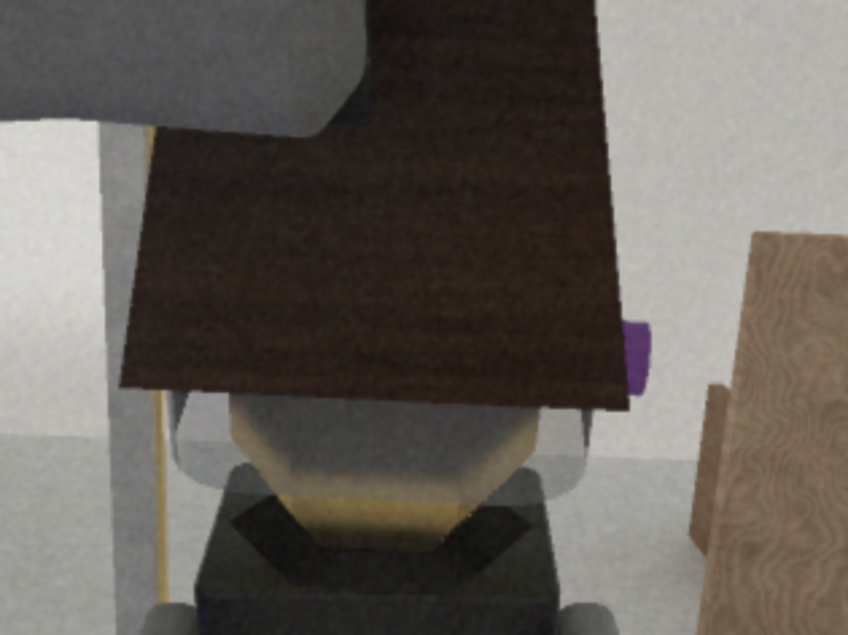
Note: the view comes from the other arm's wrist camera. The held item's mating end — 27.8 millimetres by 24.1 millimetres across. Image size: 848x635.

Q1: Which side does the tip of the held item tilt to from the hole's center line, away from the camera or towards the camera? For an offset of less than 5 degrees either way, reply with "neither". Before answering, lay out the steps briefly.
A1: If it were straight, the held item would be seen about 65° from end-on
It's seen about 56° from end-on
Its tail end leans 65 - 56 = 9° towards the camera, so its tip points away from the camera
Final answer: Away
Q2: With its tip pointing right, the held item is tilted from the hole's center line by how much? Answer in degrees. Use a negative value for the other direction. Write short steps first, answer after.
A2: Tip at (381, 496)
30 mm back along its center line: (388, 179)
If it were straight, that would be at (381, 163)
The difference has a component of 7.2 px right
At about 12.42 px/mm, that's 7.2 / 12.42 = 0.6 mm
Its tail end leans asin(0.6 / 30) = 1° that way, so its tip points left
Final answer: -1
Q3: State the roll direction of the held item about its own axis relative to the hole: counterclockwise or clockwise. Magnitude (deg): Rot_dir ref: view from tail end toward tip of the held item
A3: 1 degree clockwise
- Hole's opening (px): (380, 523)
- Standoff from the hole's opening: 2.8 mm
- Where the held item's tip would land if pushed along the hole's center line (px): (381, 523)
